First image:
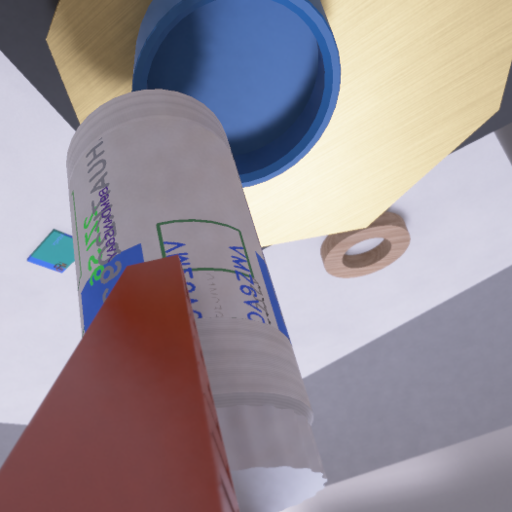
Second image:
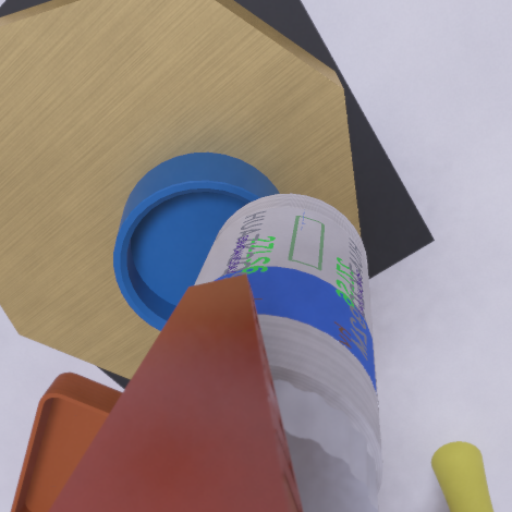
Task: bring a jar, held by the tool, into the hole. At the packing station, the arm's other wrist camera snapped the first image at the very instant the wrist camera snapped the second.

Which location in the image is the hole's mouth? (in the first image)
[234, 101]
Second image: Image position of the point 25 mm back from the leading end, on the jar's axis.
[280, 308]
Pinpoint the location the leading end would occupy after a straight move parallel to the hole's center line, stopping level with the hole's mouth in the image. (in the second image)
[283, 244]
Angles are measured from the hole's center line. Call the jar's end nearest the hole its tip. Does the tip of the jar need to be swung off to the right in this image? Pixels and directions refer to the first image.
Yes.
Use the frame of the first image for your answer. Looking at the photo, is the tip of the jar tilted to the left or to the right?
To the left.
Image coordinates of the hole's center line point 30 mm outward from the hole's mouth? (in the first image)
[241, 158]
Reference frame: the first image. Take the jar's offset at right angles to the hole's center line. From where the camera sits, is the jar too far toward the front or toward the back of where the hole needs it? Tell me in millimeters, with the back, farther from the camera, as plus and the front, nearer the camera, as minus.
+8.1 mm
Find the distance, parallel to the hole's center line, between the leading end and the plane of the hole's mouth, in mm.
16.7 mm
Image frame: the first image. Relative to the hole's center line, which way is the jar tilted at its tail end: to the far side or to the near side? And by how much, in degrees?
Far side, 8 degrees
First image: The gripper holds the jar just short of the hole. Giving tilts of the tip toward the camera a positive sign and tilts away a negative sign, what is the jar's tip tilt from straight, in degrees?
+8°
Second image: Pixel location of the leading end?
[287, 270]
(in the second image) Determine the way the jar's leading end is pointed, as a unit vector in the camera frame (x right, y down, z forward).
[0.15, -0.60, 0.79]
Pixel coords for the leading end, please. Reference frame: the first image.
[147, 161]
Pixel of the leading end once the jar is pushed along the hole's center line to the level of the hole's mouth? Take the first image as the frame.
[149, 131]
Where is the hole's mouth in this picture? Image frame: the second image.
[205, 270]
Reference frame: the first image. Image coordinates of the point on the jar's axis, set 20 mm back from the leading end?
[157, 209]
